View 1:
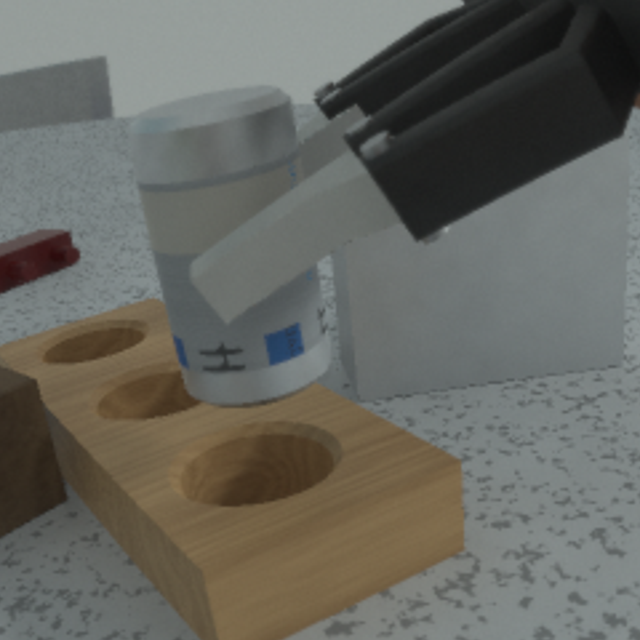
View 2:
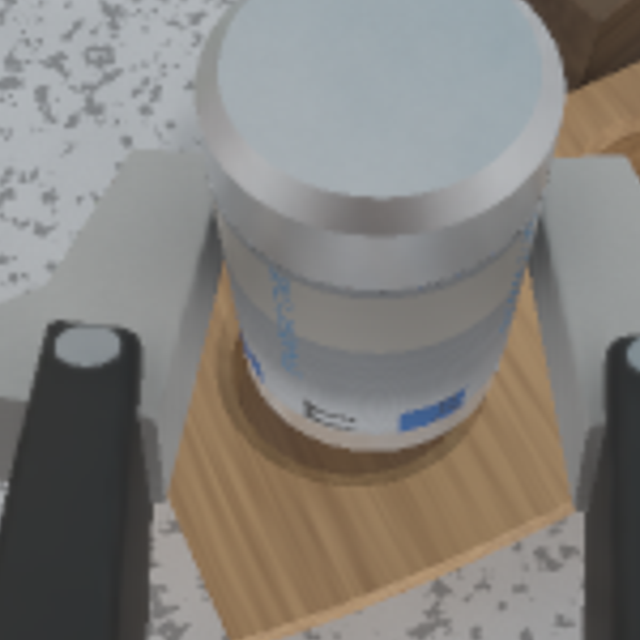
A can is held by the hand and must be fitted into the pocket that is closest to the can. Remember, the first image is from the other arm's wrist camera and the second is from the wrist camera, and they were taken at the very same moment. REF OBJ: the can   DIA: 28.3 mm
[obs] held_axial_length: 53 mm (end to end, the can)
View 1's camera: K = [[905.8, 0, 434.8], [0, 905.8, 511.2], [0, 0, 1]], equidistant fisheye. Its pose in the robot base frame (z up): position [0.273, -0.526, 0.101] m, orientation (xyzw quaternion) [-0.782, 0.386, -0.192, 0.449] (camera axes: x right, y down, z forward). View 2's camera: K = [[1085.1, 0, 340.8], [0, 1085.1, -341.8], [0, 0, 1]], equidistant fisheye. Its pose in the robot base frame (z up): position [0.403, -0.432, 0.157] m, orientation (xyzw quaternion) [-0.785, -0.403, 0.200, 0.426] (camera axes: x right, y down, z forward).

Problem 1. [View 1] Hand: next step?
Tilt the can's top 4° right and 3° to the far side, pivoting on its lower end. Move the can 3.4 mm left and 1.7 mm to the near side. Then push it straight in.
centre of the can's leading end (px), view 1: (260, 377)
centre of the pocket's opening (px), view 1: (254, 460)
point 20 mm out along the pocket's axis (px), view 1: (240, 365)
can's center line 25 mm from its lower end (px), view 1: (234, 252)
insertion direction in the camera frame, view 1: [0.05, 0.85, 0.52]
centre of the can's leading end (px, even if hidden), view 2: (374, 342)
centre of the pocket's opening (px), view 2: (353, 360)
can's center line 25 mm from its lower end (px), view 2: (376, 239)
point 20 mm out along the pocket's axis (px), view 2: (360, 304)
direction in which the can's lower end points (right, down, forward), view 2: [0.01, 0.86, 0.50]
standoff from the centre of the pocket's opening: 16.3 mm
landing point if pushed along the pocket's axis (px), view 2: (366, 384)
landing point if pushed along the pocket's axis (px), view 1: (271, 453)
